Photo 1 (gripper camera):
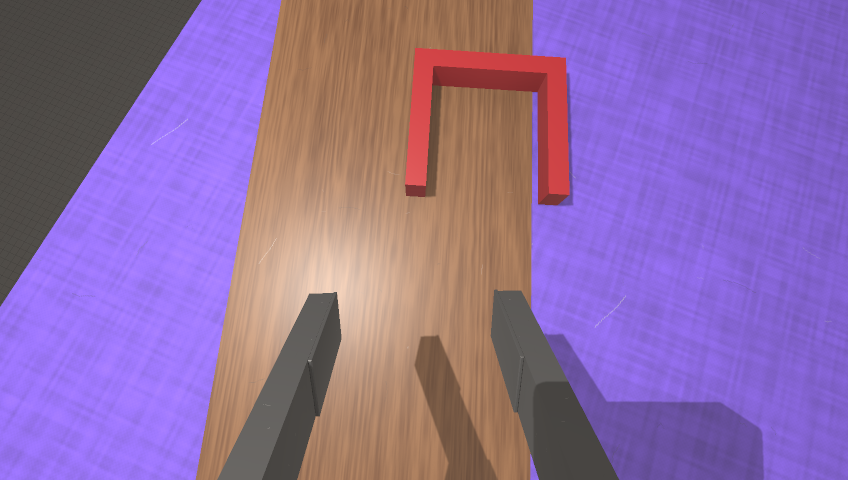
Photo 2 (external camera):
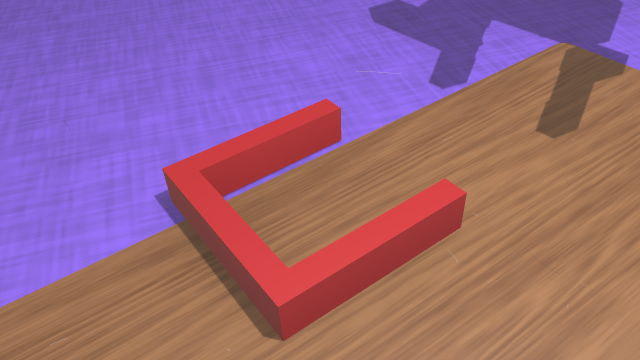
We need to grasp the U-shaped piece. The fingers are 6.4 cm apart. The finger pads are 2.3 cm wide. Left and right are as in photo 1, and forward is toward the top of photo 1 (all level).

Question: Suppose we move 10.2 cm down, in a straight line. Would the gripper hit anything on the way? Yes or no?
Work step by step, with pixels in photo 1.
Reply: Path of the gripper's tip: (416, 314) to (416, 318)
Height above the table: 13.8 cm to 3.6 cm
Nothing is in the way.
Answer: No

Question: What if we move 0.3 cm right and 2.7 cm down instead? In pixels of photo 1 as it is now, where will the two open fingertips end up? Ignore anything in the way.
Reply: (356, 317) and (487, 315)

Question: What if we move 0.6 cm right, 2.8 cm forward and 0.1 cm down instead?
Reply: (357, 250) and (504, 249)
